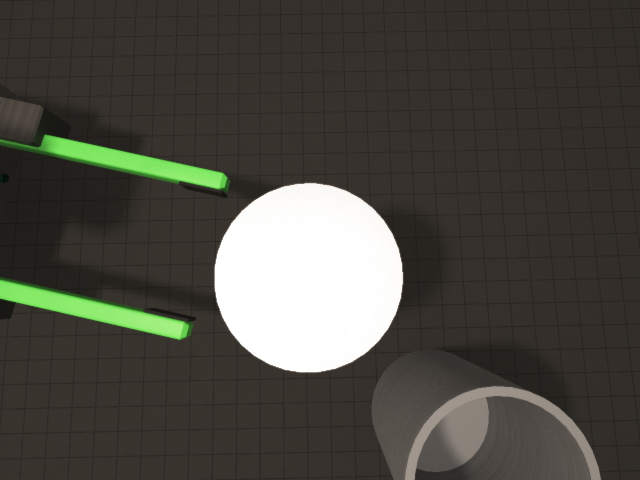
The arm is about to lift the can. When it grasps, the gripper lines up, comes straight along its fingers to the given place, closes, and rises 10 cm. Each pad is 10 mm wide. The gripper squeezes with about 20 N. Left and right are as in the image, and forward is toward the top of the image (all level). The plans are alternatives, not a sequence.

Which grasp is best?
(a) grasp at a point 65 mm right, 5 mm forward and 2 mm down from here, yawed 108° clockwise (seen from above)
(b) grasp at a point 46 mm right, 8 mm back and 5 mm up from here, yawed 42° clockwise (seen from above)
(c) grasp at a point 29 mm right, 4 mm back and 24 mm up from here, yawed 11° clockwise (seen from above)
(b)

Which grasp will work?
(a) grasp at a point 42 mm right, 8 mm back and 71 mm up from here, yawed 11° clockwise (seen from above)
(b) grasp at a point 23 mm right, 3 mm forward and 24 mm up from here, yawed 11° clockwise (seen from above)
(a)

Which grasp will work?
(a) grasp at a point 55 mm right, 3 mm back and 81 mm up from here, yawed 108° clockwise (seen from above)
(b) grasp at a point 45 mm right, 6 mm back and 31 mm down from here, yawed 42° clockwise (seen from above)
(b)
